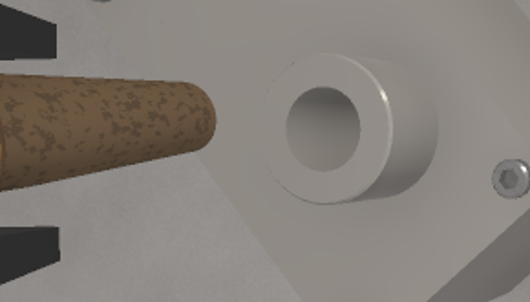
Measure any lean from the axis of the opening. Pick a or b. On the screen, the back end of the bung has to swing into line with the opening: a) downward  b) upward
b
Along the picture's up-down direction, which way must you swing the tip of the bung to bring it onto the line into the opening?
Downward
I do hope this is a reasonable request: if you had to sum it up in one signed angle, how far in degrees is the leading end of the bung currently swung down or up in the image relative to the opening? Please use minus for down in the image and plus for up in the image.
+5.6°
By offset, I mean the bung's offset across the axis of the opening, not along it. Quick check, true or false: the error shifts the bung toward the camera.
False
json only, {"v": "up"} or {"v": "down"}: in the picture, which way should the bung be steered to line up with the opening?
{"v": "down"}
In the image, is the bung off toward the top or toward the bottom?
Top
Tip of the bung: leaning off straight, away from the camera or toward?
Away
